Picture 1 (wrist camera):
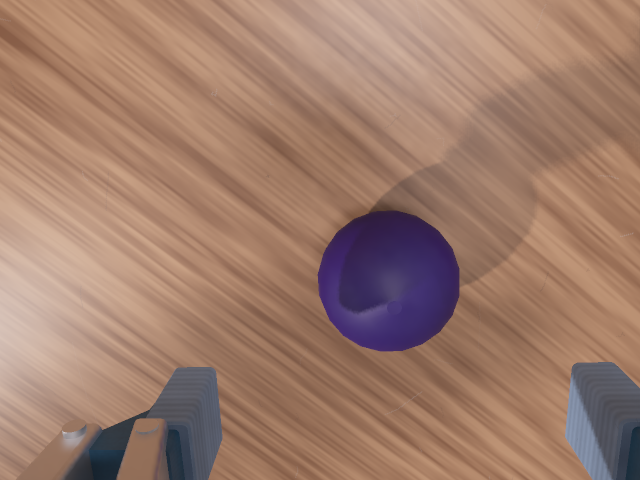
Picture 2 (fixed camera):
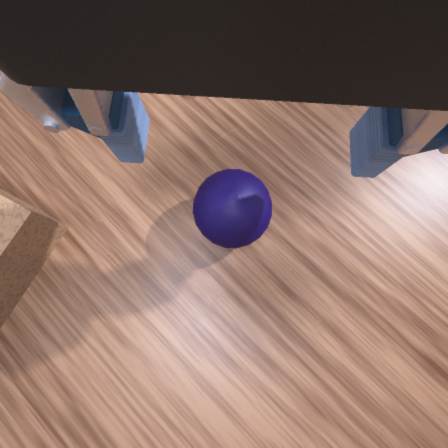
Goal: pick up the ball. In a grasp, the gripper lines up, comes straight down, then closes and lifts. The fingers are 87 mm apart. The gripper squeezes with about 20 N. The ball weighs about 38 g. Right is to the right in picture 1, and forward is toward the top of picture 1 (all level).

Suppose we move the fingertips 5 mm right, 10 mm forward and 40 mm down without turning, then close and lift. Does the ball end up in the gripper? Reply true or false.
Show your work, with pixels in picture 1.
Open fingertips: (260, 307) and (534, 302)
Their height above the table: 44 mm
Way in: clear.
The fingers overlap it by 5 mm from their tips.
They meet a corner or a slope.
That's too steep for friction to hold.
Answer: false

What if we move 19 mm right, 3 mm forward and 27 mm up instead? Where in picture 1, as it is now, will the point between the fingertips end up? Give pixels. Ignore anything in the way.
(498, 466)

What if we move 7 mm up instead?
(393, 419)
